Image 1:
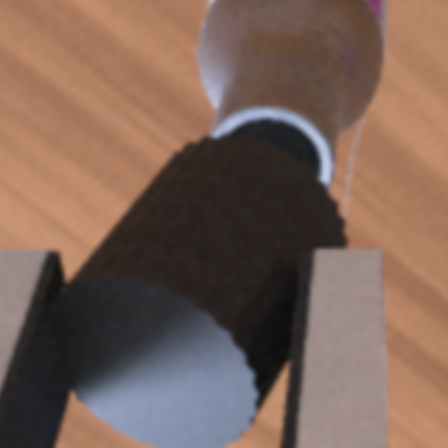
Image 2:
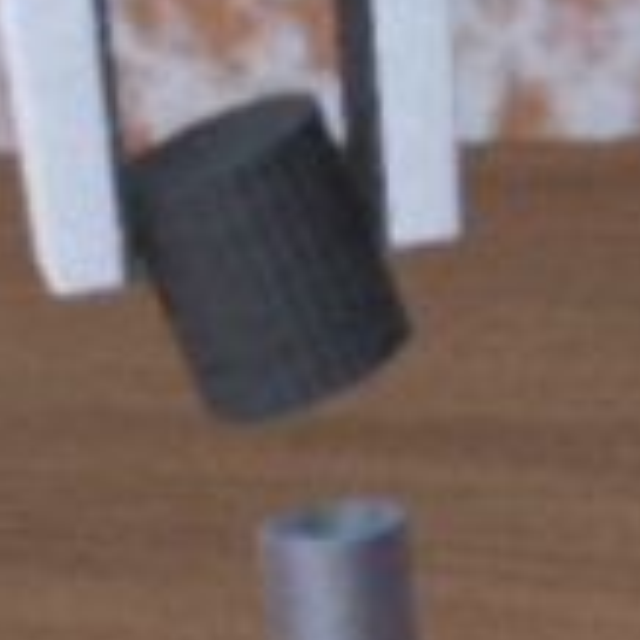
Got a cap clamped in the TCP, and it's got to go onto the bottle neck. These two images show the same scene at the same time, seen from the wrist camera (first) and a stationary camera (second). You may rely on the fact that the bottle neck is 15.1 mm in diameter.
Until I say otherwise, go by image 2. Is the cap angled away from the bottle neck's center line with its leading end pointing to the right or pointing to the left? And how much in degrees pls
right, 16°
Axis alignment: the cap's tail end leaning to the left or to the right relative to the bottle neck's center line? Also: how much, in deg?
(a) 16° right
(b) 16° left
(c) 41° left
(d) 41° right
b
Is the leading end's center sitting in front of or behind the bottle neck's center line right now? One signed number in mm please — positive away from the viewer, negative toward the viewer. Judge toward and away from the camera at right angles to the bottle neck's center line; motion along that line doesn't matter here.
1.6
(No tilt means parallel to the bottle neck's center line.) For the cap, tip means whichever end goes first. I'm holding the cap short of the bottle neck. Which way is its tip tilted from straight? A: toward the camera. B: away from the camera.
B
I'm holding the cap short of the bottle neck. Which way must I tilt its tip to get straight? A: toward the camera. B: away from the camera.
A
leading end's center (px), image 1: [252, 221]
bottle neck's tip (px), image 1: [269, 165]
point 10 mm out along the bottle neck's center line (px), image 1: [260, 209]
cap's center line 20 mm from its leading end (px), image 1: [171, 338]
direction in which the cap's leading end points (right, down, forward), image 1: [0.30, -0.60, 0.74]
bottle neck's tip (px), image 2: [330, 519]
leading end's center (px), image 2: [309, 368]
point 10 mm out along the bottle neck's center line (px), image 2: [320, 422]
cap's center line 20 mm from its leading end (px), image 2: [230, 186]
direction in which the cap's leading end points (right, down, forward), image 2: [0.41, 0.82, 0.40]
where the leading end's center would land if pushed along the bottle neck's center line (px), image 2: [325, 516]
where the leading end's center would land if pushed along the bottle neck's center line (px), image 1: [266, 152]
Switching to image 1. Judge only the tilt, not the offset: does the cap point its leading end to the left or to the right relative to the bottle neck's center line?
right
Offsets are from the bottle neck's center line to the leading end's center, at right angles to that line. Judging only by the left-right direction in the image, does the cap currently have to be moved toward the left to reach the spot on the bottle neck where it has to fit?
No
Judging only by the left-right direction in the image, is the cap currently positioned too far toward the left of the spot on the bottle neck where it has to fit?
Yes
